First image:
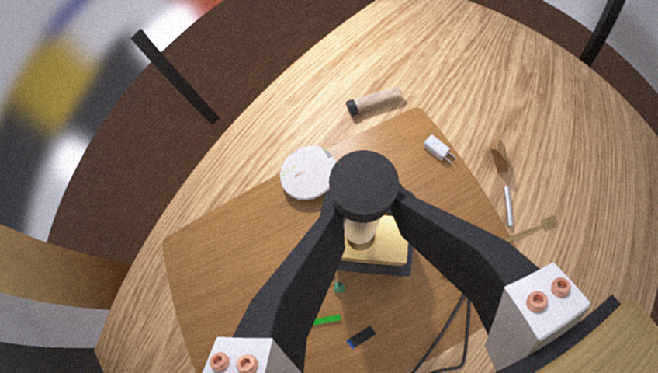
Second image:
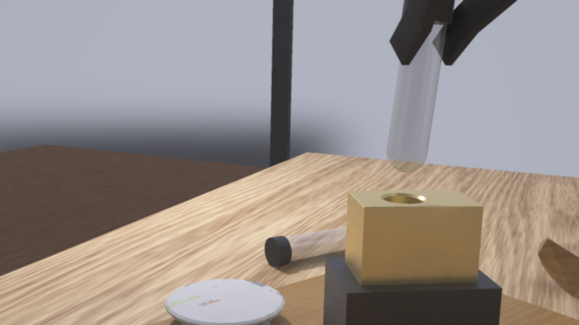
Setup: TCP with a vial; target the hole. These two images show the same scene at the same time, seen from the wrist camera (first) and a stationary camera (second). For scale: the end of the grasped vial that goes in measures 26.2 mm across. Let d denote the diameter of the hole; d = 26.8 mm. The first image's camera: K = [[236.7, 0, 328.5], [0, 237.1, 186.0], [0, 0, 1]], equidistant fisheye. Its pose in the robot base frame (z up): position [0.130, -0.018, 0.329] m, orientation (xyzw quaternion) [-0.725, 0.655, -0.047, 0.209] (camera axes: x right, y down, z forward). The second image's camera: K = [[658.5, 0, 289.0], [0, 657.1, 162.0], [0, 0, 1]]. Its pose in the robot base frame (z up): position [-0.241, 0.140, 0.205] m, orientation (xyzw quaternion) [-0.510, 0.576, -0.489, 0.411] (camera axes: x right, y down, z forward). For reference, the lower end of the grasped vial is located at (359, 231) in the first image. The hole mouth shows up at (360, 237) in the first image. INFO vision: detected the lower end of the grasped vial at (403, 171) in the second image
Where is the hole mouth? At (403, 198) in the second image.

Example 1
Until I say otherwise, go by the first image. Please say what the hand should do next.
Swing the vial's back end 5.9° left, pivoting on its bottom. Shift the vial 2 mm down in the image. Then slide it straight in.
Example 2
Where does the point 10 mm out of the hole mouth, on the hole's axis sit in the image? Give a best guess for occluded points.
(359, 235)
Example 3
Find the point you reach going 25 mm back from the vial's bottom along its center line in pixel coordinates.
(360, 225)
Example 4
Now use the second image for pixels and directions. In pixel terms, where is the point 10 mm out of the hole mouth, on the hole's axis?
(404, 183)
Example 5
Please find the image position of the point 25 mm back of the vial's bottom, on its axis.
(409, 134)
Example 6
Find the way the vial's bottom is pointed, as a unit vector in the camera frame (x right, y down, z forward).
[-0.12, 0.98, 0.14]
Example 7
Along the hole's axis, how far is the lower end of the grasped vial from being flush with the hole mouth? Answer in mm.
17 mm
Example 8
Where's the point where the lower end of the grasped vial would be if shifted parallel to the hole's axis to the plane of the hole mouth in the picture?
(402, 197)
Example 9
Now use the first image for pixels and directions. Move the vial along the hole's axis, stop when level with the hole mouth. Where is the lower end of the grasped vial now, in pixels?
(360, 235)
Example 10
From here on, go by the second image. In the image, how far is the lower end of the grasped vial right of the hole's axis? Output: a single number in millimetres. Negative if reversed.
-1
